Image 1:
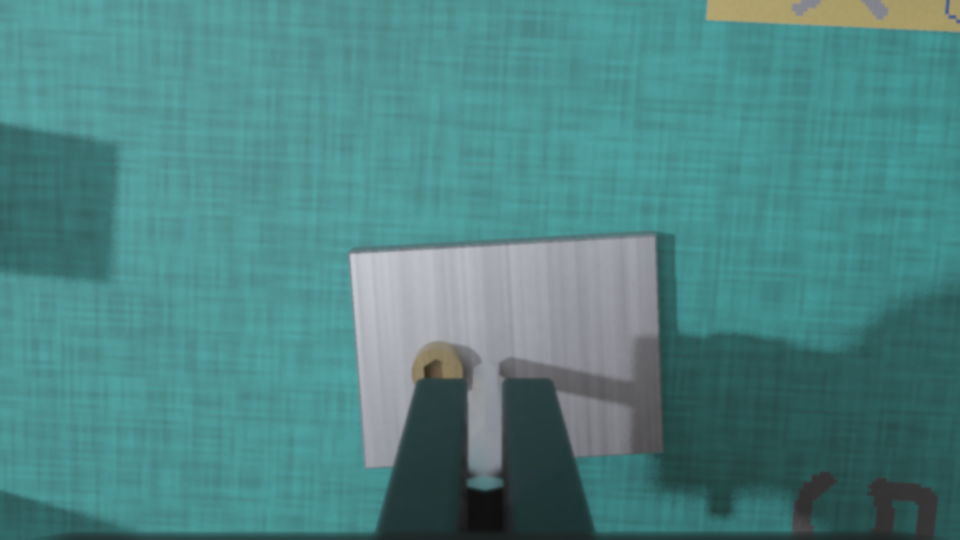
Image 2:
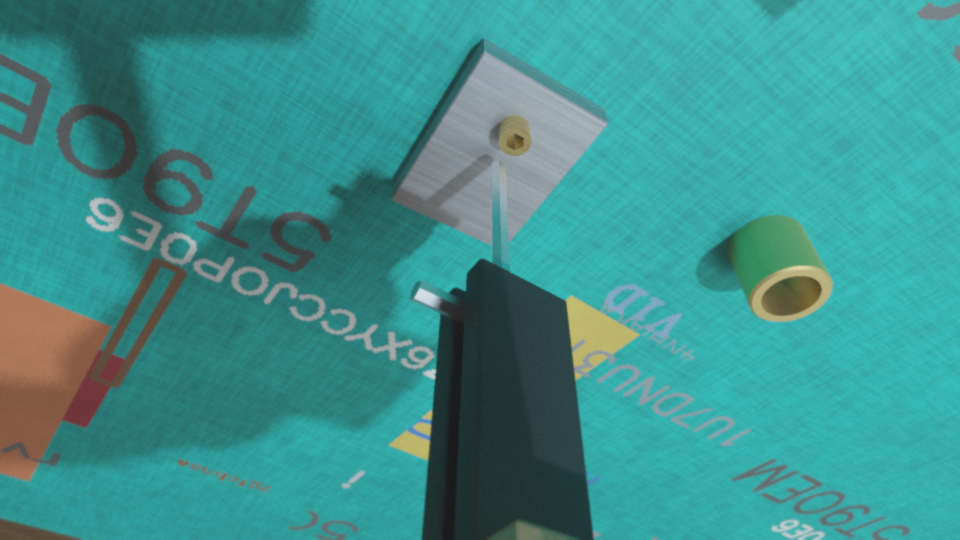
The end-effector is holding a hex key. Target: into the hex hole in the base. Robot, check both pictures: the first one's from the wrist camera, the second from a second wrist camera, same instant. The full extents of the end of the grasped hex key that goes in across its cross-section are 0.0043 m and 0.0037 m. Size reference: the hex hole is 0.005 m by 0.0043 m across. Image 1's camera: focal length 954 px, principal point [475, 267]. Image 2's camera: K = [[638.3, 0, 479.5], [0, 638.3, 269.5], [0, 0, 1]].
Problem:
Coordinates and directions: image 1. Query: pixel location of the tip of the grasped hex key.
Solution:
[484, 373]
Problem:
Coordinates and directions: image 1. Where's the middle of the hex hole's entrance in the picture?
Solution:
[436, 373]
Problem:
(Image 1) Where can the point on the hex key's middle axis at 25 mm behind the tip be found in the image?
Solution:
[484, 416]
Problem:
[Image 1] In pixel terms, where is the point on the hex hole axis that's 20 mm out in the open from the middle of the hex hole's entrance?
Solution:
[430, 406]
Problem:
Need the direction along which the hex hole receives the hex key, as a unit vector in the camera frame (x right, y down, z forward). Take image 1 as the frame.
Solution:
[0.01, -0.13, 0.99]
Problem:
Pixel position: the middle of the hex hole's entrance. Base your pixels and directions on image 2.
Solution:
[515, 142]
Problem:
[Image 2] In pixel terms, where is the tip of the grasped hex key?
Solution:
[498, 166]
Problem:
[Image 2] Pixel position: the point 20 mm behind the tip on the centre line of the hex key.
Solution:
[499, 214]
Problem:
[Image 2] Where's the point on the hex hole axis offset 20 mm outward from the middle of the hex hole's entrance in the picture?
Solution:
[517, 188]
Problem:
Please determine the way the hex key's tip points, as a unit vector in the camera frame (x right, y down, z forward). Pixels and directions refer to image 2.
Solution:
[0.01, -0.69, 0.73]
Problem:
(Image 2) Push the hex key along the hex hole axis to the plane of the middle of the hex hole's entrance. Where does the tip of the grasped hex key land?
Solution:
[498, 164]
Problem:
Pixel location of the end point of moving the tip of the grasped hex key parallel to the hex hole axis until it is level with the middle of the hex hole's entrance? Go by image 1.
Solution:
[484, 372]
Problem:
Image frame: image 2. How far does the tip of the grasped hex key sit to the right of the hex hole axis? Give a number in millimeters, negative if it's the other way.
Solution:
-5
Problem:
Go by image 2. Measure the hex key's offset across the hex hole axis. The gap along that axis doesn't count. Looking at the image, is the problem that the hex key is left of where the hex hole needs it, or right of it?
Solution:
It's left of it.
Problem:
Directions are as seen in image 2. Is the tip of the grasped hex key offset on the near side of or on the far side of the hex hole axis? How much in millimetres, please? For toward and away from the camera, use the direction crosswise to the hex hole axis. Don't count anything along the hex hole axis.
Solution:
6 mm to the far side
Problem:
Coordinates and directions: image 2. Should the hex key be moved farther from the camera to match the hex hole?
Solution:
No
